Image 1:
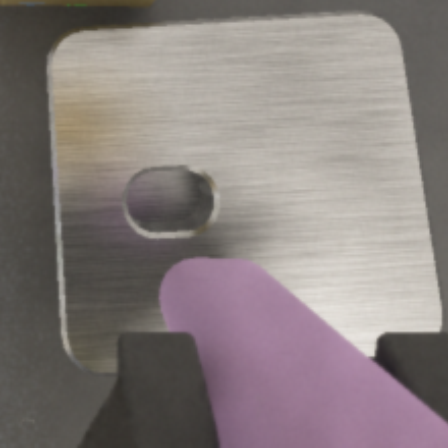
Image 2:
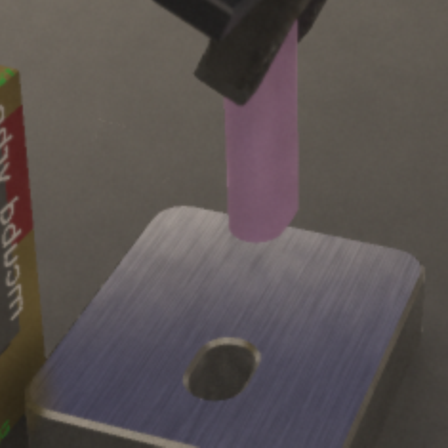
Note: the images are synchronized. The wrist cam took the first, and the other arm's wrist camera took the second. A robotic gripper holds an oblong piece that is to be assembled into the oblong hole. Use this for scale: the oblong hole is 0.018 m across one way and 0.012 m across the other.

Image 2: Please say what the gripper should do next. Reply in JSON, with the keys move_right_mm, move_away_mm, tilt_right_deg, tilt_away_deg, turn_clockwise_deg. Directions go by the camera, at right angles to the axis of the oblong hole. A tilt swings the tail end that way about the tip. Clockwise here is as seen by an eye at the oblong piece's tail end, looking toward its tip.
{"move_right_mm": -8.8, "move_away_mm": 3.4, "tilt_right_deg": 1, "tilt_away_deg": 2, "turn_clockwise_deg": -3}
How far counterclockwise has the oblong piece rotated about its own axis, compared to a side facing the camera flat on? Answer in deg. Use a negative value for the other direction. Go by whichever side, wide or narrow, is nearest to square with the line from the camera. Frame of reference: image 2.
-24.9
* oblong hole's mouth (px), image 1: (171, 201)
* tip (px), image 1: (218, 298)
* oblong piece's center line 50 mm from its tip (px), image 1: (323, 442)
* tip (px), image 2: (263, 215)
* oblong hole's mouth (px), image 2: (222, 368)
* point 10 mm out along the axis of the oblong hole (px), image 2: (221, 331)
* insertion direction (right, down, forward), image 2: [-0.04, 0.89, 0.46]
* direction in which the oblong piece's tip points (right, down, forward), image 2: [-0.02, 0.87, 0.48]
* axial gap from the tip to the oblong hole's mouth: 41.3 mm
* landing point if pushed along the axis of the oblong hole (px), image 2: (264, 377)
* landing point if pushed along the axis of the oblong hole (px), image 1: (175, 250)
